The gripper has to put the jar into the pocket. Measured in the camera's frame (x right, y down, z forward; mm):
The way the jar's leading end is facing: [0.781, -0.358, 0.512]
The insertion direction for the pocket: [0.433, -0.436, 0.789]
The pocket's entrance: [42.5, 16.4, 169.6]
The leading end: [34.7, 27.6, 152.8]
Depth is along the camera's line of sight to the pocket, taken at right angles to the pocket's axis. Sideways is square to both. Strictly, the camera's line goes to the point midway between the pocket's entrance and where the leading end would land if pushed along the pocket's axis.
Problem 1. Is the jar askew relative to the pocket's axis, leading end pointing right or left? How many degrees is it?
Right, 24°

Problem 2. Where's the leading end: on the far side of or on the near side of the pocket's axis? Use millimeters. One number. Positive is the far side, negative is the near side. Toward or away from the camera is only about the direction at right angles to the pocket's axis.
1

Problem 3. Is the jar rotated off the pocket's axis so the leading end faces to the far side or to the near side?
Near side

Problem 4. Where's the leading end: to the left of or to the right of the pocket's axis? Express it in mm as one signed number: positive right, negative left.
2
